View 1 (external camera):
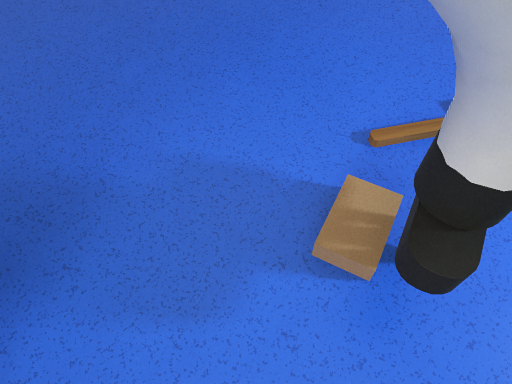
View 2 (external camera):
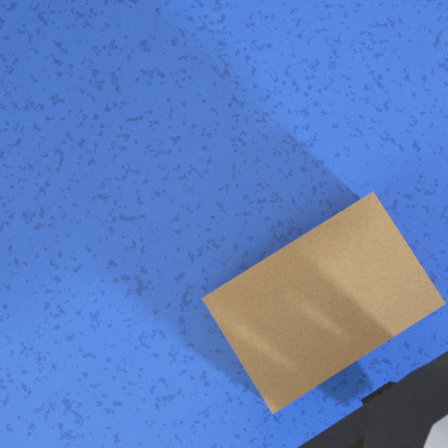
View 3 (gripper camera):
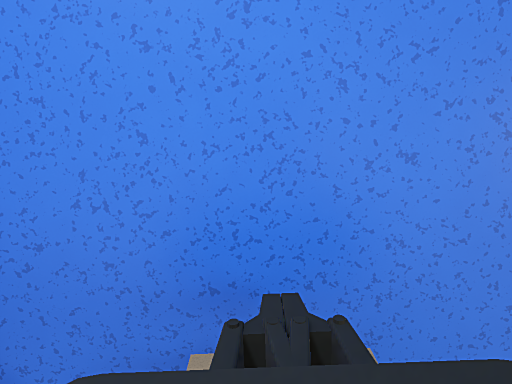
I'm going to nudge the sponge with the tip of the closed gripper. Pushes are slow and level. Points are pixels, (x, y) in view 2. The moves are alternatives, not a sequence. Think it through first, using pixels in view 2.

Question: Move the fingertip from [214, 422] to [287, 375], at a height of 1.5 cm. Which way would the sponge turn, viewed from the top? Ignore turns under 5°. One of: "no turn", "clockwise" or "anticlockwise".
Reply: Center of mass: [319, 300]
Looking along the push, its line passes 2.1 cm right of the center of mass.
Pushing on the right turns it counterclockwise.
Answer: anticlockwise

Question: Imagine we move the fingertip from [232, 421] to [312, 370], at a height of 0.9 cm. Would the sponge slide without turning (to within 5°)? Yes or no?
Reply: Center of mass: [319, 300]
Looking along the push, its line passes 2.6 cm right of the center of mass.
Pushing on the right turns it counterclockwise.
Answer: No

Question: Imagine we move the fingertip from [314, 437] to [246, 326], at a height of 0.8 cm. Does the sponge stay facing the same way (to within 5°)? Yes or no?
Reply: Center of mass: [319, 300]
Looking along the push, its line passes 3.5 cm left of the center of mass.
Pushing on the left turns it clockwise.
Answer: No

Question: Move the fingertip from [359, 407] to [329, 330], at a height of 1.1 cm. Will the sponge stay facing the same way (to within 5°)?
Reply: Center of mass: [319, 300]
The line of the push goes through the center of mass.
That leaves almost no lever to turn it.
Answer: Yes

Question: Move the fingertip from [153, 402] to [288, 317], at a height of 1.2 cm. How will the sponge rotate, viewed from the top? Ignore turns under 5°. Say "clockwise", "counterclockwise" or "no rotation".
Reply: Center of mass: [319, 300]
Looking along the push, its line passes 0.1 cm left of the center of mass.
That leaves almost no lever to turn it.
Answer: no rotation

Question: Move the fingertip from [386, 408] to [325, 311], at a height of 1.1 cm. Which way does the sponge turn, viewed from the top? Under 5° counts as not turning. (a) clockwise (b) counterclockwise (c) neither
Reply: Center of mass: [319, 300]
The line of the push goes through the center of mass.
That leaves almost no lever to turn it.
Answer: c

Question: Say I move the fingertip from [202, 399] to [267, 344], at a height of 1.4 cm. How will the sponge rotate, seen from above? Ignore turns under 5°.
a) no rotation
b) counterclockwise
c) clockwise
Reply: Center of mass: [319, 300]
The line of the push goes through the center of mass.
That leaves almost no lever to turn it.
Answer: a

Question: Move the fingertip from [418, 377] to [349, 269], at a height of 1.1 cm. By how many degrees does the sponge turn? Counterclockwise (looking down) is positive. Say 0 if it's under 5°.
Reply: Center of mass: [319, 300]
Looking along the push, its line passes 2.0 cm right of the center of mass.
Pushing on the right turns it counterclockwise.
Answer: 25
